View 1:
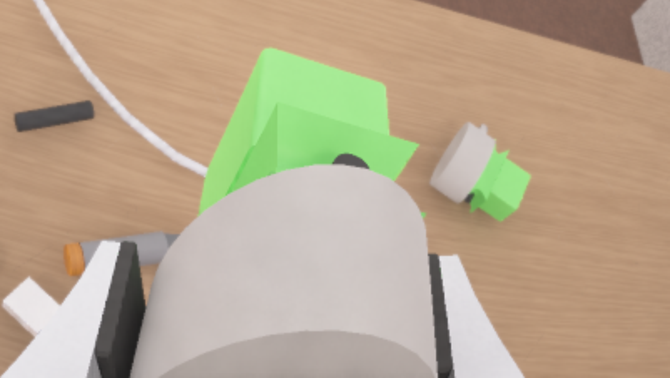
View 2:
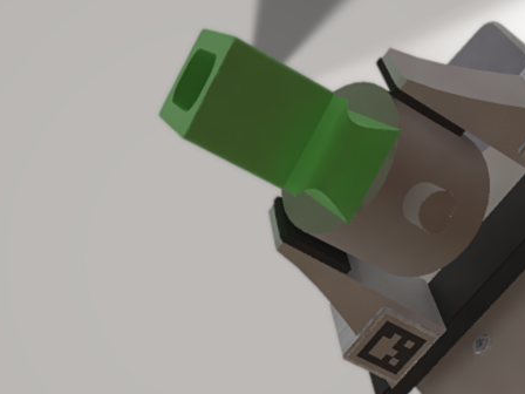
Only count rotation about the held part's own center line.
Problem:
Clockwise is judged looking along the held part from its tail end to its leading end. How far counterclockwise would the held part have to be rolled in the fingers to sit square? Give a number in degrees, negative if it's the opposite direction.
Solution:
19
